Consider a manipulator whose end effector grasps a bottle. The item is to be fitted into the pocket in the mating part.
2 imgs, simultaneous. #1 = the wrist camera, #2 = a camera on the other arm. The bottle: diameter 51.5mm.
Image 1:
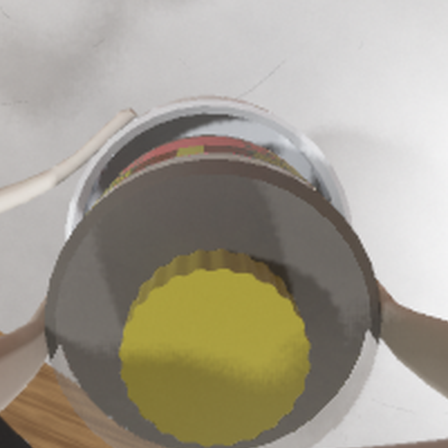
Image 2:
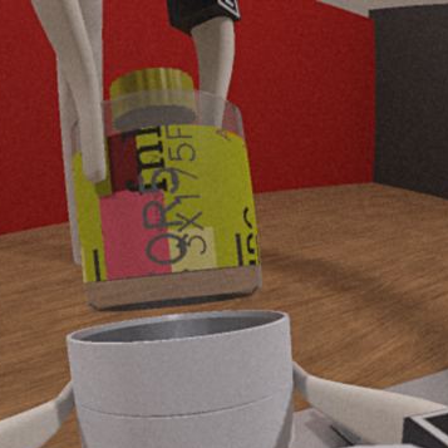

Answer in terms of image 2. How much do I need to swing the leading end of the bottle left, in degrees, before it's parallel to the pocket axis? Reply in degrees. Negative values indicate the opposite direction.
0
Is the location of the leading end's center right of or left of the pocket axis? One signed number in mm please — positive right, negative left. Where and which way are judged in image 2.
0
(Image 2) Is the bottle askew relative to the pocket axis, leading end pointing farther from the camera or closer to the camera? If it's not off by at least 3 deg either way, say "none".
none
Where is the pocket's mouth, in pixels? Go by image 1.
(209, 245)
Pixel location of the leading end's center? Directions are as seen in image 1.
(209, 252)
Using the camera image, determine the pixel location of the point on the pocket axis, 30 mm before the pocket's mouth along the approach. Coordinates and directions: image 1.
(211, 279)
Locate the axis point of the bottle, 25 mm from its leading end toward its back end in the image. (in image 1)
(211, 282)
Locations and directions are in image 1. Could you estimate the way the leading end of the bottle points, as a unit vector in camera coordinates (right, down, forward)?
[0.03, -0.12, 0.99]
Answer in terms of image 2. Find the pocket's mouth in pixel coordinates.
(177, 323)
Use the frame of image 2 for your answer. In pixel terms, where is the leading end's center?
(175, 301)
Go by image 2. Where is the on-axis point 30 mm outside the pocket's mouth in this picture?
(166, 222)
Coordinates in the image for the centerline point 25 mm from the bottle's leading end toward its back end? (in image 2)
(166, 217)
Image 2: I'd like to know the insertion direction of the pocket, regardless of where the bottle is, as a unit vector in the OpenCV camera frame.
[0.10, 0.99, 0.08]
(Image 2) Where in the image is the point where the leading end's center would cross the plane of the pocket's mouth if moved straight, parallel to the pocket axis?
(177, 324)
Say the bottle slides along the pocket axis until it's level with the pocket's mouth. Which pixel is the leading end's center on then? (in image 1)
(209, 246)
